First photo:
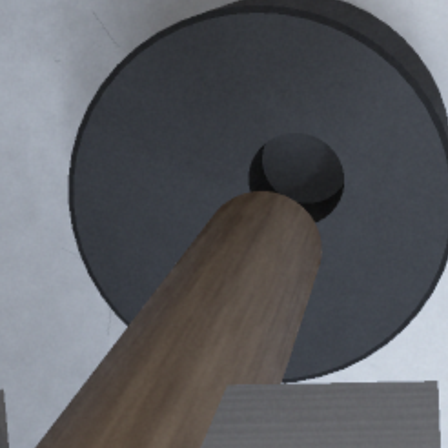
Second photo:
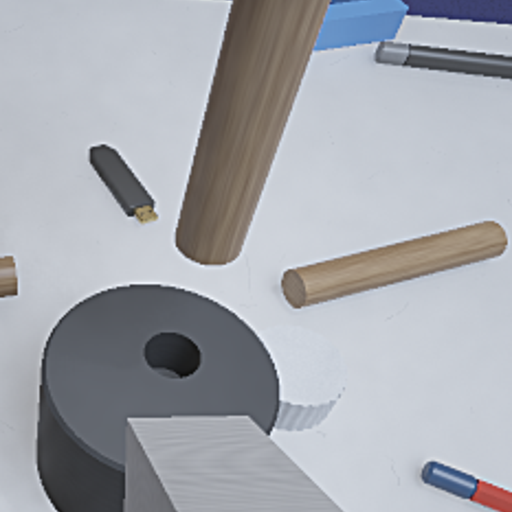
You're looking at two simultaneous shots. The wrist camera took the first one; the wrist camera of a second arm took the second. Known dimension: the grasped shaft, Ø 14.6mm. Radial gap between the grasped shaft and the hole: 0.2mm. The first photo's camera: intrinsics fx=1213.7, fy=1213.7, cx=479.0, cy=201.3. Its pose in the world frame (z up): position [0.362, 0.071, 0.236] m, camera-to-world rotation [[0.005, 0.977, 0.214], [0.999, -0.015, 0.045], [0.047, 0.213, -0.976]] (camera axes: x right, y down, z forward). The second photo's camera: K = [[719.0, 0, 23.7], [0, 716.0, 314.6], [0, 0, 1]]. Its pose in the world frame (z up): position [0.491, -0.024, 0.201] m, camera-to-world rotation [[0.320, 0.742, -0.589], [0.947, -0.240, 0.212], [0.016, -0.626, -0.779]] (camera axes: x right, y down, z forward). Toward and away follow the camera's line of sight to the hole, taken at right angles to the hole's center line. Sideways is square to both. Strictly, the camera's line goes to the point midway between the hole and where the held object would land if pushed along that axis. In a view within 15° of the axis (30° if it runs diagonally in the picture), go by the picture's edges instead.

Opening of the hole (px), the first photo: (296, 180)
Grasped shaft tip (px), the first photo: (262, 248)
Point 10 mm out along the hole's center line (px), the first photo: (289, 193)
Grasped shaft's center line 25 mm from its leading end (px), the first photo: (231, 309)
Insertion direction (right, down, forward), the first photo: [-0.05, -0.21, 0.98]
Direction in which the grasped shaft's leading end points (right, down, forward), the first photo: [-0.04, -0.21, 0.98]
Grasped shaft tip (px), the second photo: (207, 241)
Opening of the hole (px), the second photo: (172, 354)
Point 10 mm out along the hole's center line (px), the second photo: (179, 331)
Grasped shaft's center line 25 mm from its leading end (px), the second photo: (235, 149)
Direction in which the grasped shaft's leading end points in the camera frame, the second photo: [-0.01, 0.63, 0.78]
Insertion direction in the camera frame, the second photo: [-0.02, 0.63, 0.78]
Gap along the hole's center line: 42.6 mm
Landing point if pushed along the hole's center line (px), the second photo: (173, 355)
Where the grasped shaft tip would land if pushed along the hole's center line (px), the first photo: (296, 181)
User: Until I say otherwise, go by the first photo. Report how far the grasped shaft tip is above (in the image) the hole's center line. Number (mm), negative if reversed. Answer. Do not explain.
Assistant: -0.2
